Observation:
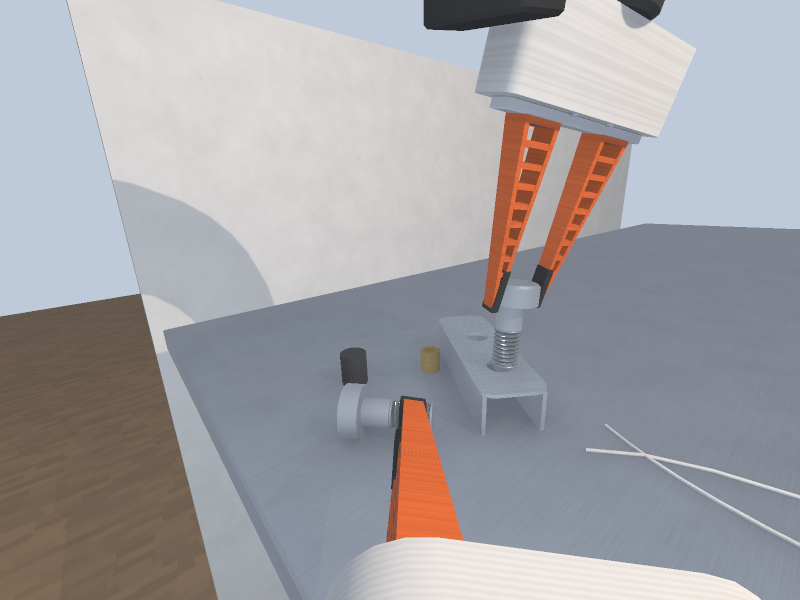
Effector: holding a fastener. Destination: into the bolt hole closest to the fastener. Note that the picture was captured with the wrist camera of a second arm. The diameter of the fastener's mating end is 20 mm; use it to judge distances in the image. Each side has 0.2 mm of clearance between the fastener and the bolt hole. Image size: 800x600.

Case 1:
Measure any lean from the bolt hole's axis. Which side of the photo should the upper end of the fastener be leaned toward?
The left.

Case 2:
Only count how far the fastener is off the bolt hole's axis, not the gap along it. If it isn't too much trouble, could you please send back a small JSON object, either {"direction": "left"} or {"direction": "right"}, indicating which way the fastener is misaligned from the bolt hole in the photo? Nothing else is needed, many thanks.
{"direction": "right"}

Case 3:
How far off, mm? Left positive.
-3.0 mm

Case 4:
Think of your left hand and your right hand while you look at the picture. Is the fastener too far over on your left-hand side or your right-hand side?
It's too far over on the right-hand side.

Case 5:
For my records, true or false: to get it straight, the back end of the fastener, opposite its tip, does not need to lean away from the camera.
True

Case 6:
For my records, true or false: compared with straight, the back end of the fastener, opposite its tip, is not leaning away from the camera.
False
